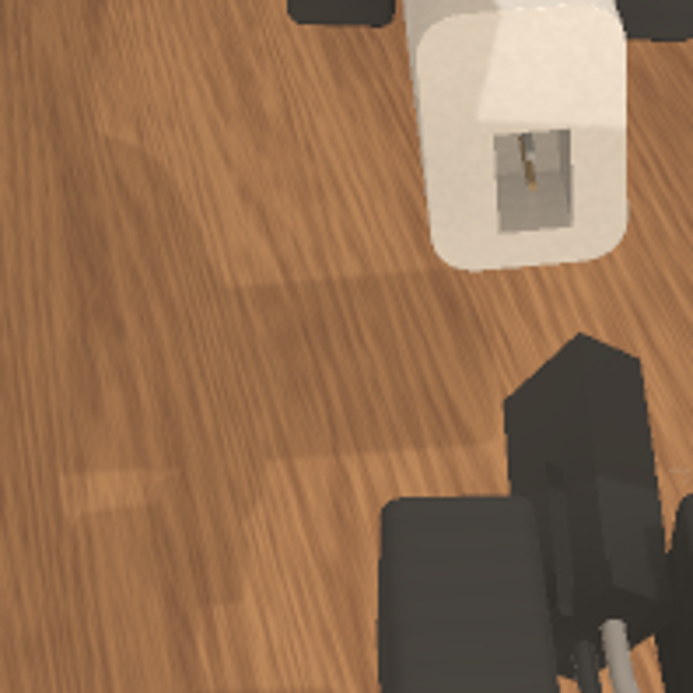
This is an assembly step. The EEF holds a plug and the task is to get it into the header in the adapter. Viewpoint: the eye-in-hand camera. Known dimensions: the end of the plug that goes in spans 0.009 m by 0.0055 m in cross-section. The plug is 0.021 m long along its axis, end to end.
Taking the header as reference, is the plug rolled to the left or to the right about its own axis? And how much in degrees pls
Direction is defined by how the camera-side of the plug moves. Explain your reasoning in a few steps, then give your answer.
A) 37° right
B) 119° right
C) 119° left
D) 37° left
Across its tip, its midline runs from (539, 364) to (600, 390)
Matched to the header, that would run from (531, 379) to (608, 374)
So it's rolled about 37° to the right
Answer: A
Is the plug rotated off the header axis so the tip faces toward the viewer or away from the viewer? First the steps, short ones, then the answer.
If it were straight, the plug would be seen about 41° from end-on
It's seen about 51° from end-on
Its back end leans 51 - 41 = 10° away from the viewer, so its tip points toward the viewer
Answer: Toward
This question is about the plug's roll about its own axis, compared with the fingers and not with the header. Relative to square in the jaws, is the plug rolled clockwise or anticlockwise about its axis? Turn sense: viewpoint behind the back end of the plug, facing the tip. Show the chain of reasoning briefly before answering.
Across its tip, its midline runs from (539, 364) to (600, 390)
Square in the fingers, that would run from (532, 377) to (608, 377)
So it's rolled about 32° clockwise
Answer: Clockwise
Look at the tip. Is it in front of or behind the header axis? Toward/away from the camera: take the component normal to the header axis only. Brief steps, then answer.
Tip at (570, 377), header at (534, 182)
Gap along the axis ≈ 22.7 mm
Pushed straight in, it lands at (534, 195)
Its miss has a component of 13.3 px away from the viewer
Scale that way ≈ 10.14 px/mm
Offset = 13.3 / 10.14 = 1.3 mm
Answer: Behind
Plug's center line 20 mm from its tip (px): (595, 617)
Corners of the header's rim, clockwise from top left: (493, 135), (570, 128), (572, 227), (499, 233)
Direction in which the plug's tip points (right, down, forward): [0.02, -0.77, 0.64]
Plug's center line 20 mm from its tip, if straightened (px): (609, 584)
